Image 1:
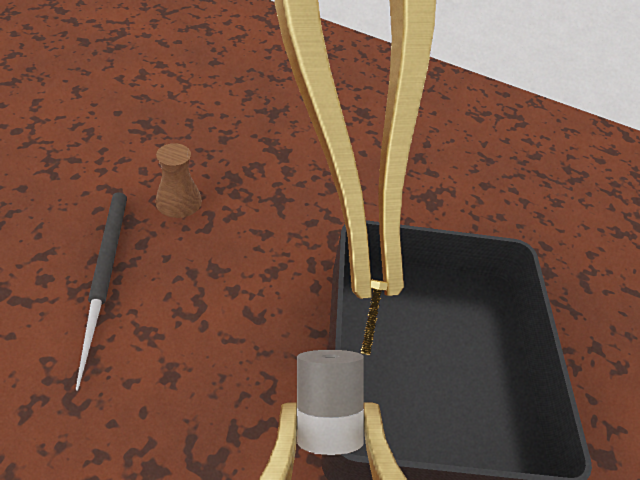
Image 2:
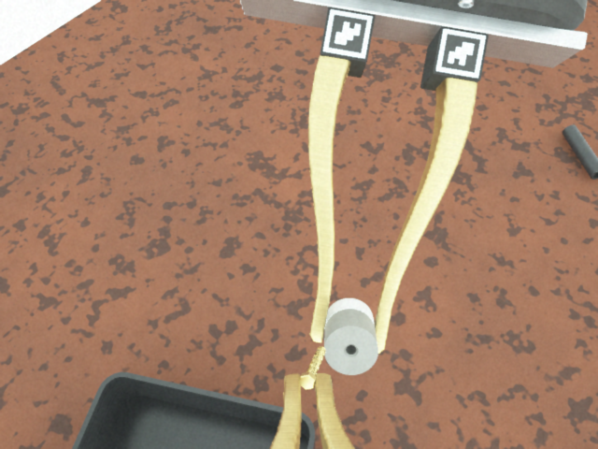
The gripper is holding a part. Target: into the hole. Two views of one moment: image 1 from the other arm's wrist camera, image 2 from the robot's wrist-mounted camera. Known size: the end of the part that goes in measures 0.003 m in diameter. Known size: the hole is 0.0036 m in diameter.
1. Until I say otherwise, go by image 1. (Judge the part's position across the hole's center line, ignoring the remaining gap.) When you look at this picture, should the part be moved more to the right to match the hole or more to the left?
left

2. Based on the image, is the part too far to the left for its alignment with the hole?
No

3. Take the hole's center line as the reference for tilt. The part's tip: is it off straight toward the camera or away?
Toward, by 2.6°.

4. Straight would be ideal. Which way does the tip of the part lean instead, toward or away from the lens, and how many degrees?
Toward the lens, 2.6°

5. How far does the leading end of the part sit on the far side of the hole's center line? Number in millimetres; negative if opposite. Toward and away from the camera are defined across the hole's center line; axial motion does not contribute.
2.0
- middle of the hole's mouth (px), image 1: (330, 356)
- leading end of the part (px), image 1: (365, 353)
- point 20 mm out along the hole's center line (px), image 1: (330, 284)
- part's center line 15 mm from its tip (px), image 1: (375, 301)
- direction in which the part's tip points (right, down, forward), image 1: [-0.19, 0.98, -0.04]
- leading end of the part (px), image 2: (321, 350)
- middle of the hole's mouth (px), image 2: (351, 350)
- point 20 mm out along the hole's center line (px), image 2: (353, 383)
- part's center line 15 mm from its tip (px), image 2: (311, 372)
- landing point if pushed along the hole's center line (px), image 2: (321, 349)
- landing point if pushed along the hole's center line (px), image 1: (365, 355)

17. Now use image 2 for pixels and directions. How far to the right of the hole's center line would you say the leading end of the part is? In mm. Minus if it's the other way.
-10.1
